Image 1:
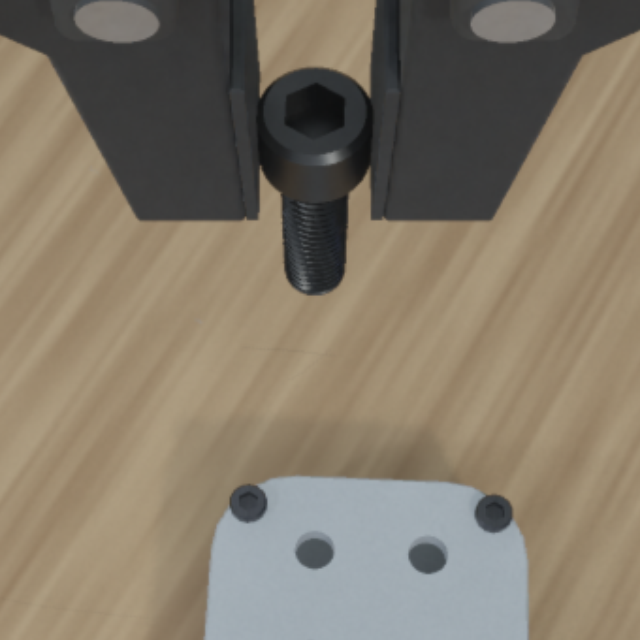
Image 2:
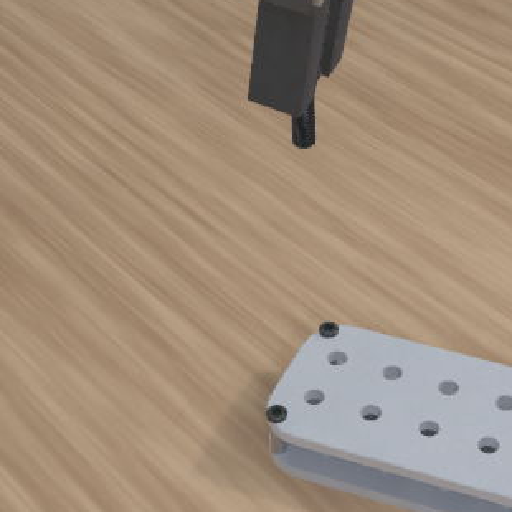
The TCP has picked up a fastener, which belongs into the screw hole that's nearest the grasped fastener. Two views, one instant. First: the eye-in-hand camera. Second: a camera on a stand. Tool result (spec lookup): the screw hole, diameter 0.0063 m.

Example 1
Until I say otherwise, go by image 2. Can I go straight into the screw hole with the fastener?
Yes. It's lined up and straight, so slide it straight in.
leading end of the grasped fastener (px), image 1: [314, 270]
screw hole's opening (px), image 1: [314, 550]
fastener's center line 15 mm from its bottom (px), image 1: [314, 183]
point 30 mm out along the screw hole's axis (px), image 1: [314, 484]
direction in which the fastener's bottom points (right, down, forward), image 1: [0.00, 0.35, 0.94]
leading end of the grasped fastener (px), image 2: [304, 142]
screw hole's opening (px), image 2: [314, 397]
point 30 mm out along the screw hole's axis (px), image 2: [311, 320]
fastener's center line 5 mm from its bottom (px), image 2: [303, 125]
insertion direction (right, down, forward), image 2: [-0.01, 0.79, 0.62]
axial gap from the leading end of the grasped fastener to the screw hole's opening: 89.1 mm
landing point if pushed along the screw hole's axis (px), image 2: [313, 396]
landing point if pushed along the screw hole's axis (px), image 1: [314, 549]
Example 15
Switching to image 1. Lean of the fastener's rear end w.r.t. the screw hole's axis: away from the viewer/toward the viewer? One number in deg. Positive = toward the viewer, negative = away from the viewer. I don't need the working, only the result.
0
